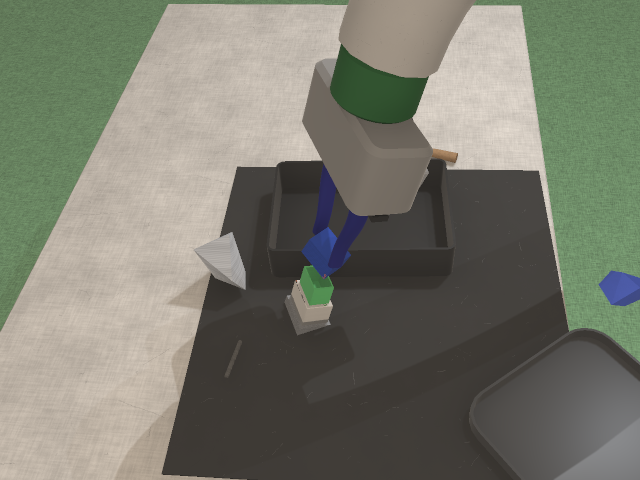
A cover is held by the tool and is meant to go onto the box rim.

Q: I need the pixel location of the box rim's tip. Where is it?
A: (318, 276)
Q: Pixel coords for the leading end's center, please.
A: (321, 259)
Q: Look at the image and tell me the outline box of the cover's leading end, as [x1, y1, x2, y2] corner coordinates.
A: [301, 239, 341, 279]
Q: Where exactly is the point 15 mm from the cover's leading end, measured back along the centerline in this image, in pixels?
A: (326, 252)
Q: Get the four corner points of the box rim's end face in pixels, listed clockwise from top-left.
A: (304, 266), (323, 264), (334, 287), (314, 289)
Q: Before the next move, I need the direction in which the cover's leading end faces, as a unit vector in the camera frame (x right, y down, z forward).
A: [-0.30, 0.42, 0.85]
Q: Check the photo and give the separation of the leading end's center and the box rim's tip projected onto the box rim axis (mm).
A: 18.1
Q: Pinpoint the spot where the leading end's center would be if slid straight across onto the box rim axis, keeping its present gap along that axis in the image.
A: (323, 263)
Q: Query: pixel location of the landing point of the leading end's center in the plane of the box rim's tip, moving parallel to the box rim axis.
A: (317, 272)
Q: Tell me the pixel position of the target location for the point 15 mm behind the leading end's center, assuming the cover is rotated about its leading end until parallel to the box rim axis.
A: (324, 247)
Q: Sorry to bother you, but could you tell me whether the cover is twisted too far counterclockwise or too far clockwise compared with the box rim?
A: Counterclockwise
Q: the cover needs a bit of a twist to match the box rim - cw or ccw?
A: cw
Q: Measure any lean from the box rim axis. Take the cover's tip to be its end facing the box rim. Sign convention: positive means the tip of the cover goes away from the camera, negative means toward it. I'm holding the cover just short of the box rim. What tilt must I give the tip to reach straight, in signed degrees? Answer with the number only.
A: -19
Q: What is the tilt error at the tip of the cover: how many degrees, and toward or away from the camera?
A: 19° away from the camera
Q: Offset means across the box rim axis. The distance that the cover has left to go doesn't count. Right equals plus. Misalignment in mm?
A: -2.8 mm
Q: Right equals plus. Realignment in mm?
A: 2.8 mm
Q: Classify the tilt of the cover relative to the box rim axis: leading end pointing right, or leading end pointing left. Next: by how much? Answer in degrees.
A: 10° left
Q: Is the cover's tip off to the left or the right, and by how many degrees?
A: The left, 10°
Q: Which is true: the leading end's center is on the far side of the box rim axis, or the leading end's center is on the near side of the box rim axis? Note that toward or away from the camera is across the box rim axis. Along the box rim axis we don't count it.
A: Far side
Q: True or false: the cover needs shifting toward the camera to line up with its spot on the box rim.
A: True
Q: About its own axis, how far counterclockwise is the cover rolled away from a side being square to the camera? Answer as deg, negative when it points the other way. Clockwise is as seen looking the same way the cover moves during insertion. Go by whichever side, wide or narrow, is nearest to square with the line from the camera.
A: -16
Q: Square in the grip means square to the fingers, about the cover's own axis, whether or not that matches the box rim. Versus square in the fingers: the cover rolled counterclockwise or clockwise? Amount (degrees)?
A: 27° counterclockwise
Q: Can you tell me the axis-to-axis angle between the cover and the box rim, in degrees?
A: 21
